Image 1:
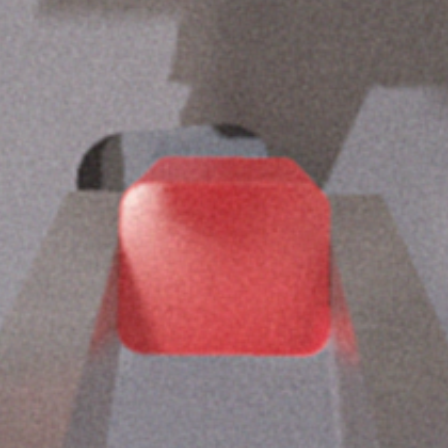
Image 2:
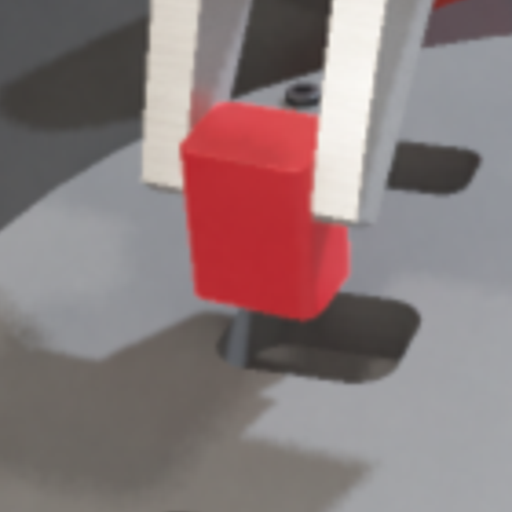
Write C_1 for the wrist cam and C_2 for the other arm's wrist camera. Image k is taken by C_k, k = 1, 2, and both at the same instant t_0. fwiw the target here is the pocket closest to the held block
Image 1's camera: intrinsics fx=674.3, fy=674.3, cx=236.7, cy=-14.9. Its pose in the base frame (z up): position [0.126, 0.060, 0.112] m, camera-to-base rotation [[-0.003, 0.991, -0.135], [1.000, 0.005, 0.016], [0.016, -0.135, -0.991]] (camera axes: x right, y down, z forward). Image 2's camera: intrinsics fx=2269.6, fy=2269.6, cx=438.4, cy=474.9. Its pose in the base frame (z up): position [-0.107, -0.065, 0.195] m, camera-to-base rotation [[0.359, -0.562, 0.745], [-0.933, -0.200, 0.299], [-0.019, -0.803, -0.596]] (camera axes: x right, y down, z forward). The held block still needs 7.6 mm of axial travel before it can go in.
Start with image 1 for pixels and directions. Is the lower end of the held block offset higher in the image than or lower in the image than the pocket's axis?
Higher
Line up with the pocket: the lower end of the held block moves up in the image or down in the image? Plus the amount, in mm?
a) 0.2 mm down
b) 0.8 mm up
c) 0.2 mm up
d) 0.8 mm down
d
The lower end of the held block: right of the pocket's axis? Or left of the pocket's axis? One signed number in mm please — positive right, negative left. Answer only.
+6.6
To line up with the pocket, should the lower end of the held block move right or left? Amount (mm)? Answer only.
Left, 6.6 mm
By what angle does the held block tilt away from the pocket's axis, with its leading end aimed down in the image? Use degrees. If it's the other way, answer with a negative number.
+1
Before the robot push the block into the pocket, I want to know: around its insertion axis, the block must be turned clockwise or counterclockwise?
Counterclockwise
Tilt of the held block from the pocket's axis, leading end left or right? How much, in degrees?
0°
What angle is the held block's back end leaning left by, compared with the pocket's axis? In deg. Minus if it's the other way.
0
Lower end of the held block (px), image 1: (225, 218)
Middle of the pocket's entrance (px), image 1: (177, 212)
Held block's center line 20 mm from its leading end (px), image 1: (224, 256)
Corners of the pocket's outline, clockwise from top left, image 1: (73, 136), (268, 119), (283, 290), (82, 309)
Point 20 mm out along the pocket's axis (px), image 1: (164, 249)
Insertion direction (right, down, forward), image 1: [-0.02, 0.14, 0.99]
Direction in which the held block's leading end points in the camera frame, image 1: [-0.01, 0.15, 0.99]
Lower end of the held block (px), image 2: (272, 282)
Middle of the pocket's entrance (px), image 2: (319, 332)
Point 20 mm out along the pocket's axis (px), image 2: (312, 212)
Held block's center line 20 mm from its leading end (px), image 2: (262, 160)
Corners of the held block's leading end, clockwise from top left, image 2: (234, 244), (355, 268), (312, 323), (188, 297)
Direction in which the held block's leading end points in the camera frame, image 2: [0.02, 0.79, 0.61]
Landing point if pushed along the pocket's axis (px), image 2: (275, 327)
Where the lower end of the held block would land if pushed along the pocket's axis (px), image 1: (225, 206)
